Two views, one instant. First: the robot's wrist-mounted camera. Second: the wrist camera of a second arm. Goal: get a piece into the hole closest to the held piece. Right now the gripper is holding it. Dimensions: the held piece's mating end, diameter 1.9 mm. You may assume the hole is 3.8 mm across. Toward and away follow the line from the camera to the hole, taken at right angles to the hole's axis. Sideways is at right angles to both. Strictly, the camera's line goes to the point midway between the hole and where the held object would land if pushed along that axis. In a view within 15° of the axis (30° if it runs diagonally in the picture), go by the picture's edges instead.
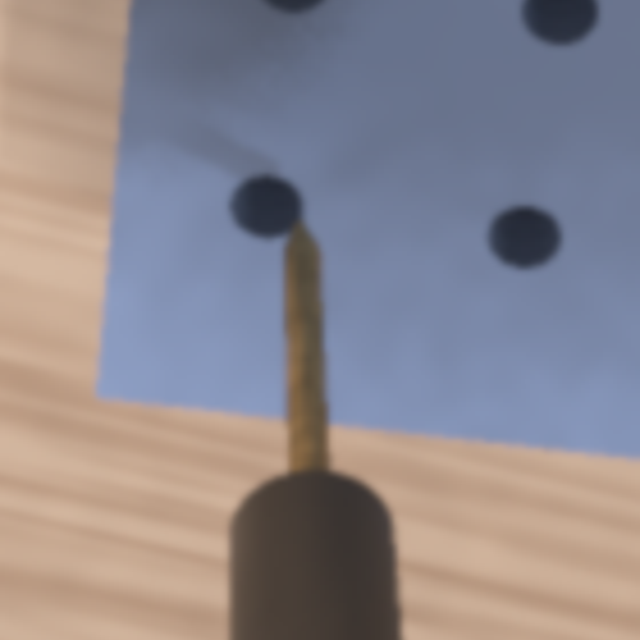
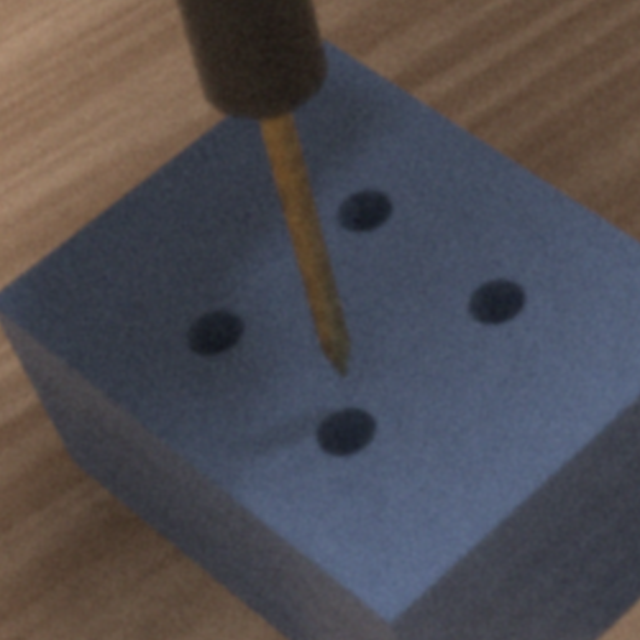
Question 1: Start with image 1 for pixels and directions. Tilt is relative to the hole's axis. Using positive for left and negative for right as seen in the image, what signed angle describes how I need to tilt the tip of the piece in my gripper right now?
-5°
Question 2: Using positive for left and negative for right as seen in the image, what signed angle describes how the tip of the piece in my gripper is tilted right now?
5°
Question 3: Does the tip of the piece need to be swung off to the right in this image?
Yes.
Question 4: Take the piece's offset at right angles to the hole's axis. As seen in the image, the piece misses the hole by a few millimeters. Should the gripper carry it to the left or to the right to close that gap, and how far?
To the left, 1.8 mm
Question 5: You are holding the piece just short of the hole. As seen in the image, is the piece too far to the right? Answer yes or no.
Yes
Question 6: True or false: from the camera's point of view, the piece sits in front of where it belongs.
True
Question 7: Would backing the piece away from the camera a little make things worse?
No
